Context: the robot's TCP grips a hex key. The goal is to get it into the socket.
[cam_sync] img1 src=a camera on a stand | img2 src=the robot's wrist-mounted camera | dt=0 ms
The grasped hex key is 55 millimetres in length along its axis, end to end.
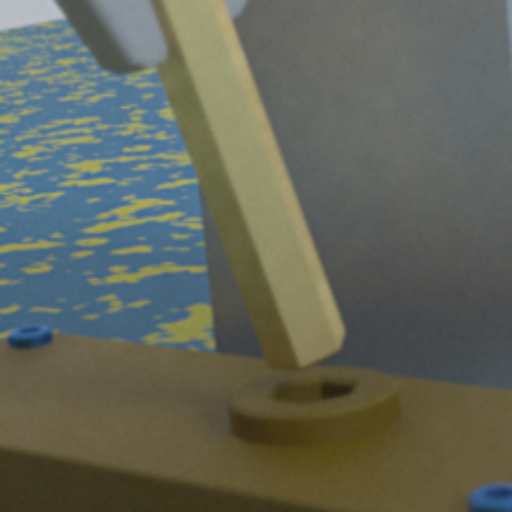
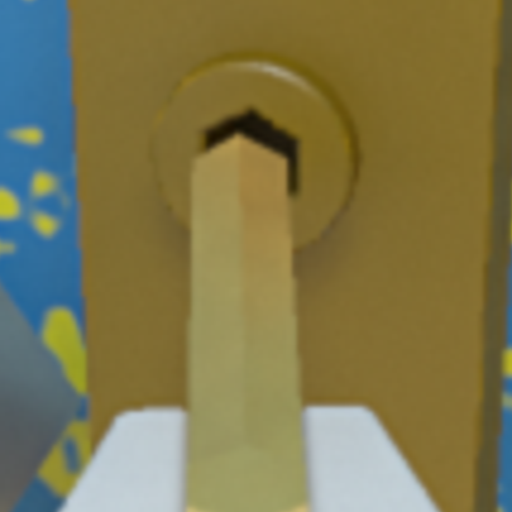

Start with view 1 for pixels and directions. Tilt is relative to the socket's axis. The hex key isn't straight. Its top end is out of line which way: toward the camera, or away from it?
toward

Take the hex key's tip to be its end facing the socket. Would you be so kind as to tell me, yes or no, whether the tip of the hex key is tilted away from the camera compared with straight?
Yes

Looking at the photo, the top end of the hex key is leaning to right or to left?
left

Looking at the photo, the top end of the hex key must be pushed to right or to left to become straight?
right

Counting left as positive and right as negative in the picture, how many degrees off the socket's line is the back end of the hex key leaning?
14°
